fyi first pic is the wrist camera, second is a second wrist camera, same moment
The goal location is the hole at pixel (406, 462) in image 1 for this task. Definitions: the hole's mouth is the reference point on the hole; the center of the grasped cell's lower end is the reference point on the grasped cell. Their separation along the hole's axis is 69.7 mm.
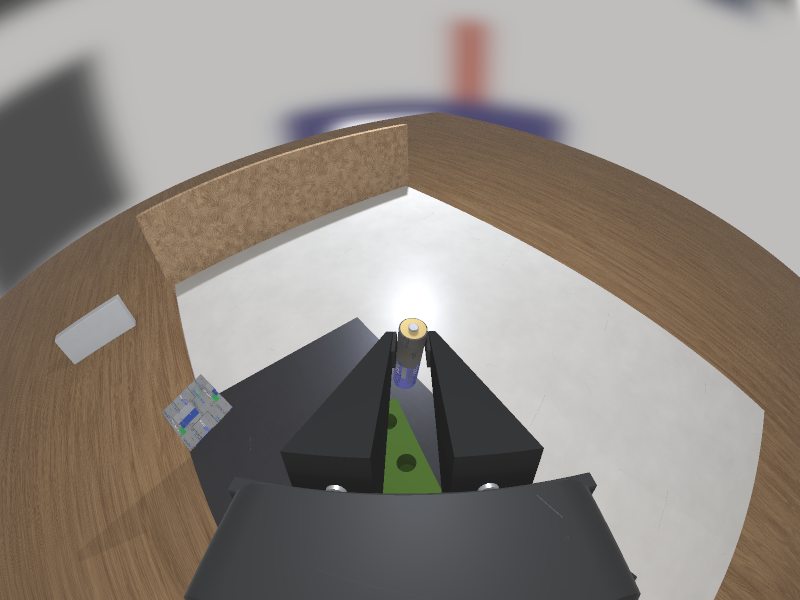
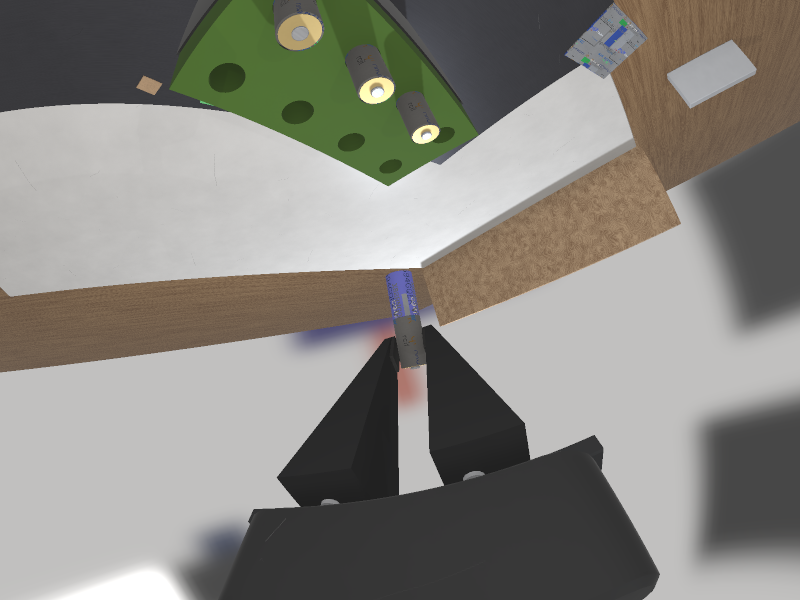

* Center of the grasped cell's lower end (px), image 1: [404, 379]
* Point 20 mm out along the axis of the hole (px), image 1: [405, 454]
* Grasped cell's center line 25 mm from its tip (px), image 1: [408, 356]
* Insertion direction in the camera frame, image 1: [0.04, 0.73, 0.68]
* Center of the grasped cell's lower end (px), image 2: [398, 274]
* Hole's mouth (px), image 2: [351, 142]
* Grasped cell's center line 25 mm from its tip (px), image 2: [406, 319]
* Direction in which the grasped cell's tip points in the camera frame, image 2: [-0.17, -0.96, 0.22]
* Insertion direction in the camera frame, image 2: [-0.29, -0.94, 0.19]
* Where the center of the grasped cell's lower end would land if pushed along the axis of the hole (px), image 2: [366, 171]
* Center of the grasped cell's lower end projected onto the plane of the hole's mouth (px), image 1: [406, 425]
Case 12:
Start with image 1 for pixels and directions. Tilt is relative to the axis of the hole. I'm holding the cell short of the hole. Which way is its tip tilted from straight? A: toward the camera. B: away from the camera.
B
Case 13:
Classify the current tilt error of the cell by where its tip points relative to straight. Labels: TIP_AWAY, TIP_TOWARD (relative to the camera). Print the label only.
TIP_AWAY
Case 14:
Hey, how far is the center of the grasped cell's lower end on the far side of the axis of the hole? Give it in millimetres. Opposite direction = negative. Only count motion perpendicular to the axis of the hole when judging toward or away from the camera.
31.6
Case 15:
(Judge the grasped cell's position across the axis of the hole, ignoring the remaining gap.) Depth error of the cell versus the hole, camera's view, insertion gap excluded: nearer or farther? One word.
farther
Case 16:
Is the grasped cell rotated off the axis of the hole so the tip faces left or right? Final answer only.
Left
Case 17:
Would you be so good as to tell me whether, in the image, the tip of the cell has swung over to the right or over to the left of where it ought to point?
It has swung 6.1° over to the left.
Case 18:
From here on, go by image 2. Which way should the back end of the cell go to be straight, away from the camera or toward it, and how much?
Away from the camera, 2.3 degrees.
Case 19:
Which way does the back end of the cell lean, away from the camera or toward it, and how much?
Toward the camera, 2.3 degrees.
